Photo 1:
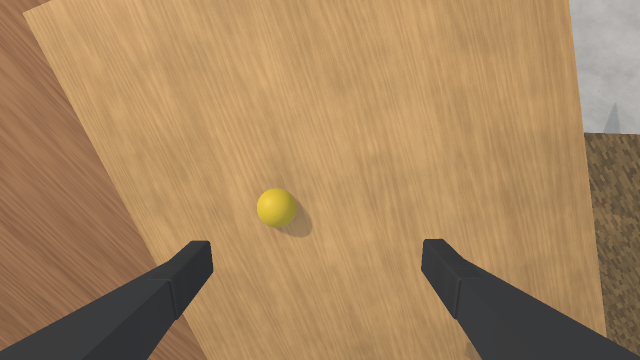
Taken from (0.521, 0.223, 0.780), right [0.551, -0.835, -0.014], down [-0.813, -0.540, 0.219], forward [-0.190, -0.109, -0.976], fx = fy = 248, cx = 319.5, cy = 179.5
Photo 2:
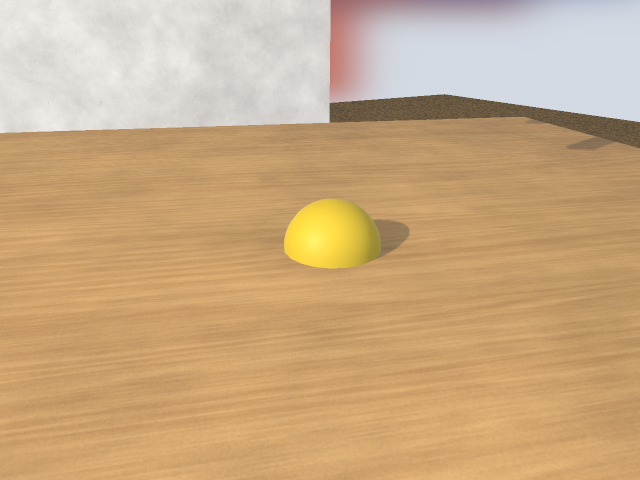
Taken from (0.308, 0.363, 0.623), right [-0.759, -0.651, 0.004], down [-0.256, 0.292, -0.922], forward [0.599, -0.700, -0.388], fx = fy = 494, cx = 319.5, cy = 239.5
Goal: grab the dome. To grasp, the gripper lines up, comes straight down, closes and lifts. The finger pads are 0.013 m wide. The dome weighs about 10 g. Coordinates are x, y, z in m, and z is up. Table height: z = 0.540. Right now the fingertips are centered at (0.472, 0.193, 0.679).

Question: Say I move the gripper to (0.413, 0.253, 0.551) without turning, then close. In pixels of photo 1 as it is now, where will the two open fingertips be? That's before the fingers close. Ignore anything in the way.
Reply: (187, 202) and (283, 201)

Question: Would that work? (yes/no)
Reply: no

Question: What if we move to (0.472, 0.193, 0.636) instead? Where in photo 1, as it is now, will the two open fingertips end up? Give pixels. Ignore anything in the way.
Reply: (242, 221) and (395, 219)

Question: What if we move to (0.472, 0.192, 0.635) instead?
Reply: (244, 220) and (395, 219)

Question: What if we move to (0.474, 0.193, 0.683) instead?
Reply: (210, 258) and (428, 257)

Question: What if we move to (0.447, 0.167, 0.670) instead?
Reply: (242, 309) and (425, 308)
